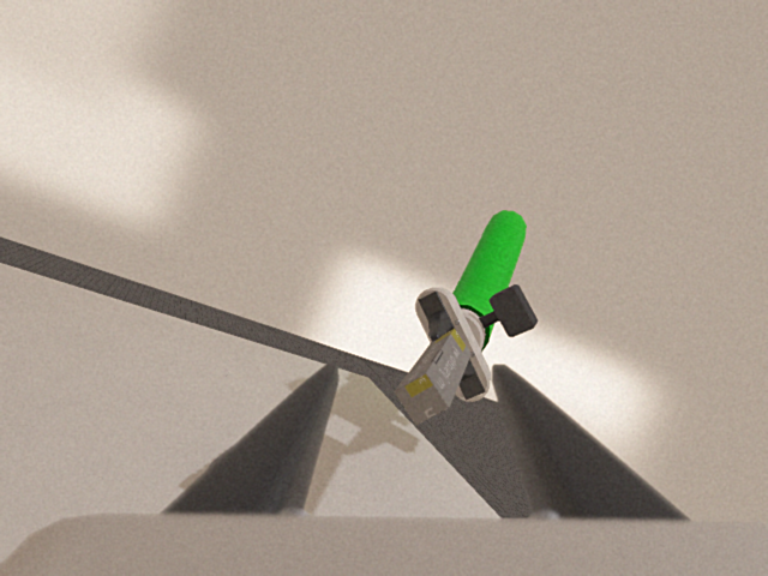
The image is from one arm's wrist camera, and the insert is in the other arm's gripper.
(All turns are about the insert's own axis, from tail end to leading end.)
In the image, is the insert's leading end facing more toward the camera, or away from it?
Toward
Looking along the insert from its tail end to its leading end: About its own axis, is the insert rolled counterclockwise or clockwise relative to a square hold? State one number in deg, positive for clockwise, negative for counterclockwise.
7
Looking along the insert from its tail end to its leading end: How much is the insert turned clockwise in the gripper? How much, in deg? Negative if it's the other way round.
7
